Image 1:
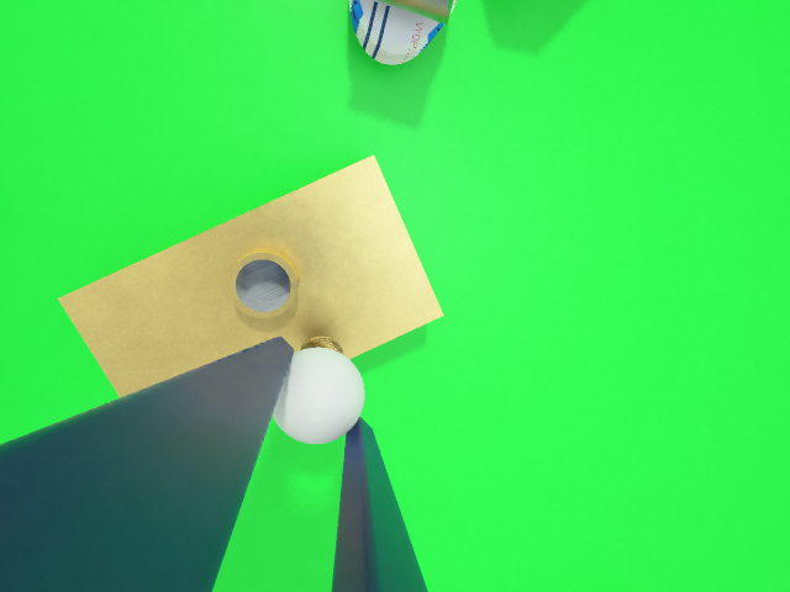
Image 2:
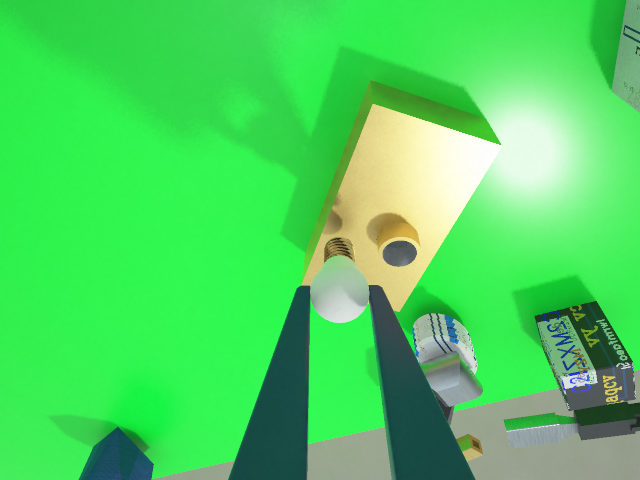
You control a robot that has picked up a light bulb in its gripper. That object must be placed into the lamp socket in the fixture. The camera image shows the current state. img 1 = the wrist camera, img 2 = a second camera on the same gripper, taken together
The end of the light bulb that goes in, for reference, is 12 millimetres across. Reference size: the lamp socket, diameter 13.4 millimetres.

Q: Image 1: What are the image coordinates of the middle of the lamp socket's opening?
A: (263, 286)

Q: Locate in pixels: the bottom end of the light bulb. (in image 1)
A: (321, 357)

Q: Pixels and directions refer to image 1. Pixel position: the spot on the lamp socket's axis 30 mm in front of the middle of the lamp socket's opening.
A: (247, 316)

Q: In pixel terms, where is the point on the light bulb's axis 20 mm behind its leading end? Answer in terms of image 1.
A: (318, 386)

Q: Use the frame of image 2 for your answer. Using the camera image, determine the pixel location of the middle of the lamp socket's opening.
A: (399, 253)

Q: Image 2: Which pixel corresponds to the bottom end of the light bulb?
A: (339, 248)

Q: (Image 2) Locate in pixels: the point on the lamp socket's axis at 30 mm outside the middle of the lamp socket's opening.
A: (407, 311)

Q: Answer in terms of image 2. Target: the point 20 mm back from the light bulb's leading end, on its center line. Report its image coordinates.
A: (339, 283)

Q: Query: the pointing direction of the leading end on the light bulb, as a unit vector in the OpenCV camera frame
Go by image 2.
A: [0.03, -0.59, 0.80]

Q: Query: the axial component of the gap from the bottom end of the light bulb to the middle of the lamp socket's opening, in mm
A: 0.4

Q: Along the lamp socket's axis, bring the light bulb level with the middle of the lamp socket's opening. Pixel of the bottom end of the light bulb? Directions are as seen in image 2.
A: (339, 247)

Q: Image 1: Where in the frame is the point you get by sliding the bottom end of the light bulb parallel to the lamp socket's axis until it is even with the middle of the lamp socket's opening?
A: (321, 356)

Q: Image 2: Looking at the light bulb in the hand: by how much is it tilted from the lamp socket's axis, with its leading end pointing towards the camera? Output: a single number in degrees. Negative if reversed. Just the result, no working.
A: -1.5

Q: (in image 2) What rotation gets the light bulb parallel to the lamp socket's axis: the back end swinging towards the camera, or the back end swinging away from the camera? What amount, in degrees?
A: 1.5 degrees away

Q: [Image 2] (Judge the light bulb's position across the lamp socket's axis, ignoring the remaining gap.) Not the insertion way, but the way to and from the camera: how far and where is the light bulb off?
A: 4.5 mm too close to the camera

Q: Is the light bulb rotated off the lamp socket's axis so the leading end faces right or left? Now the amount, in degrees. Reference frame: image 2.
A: 1.4 degrees left
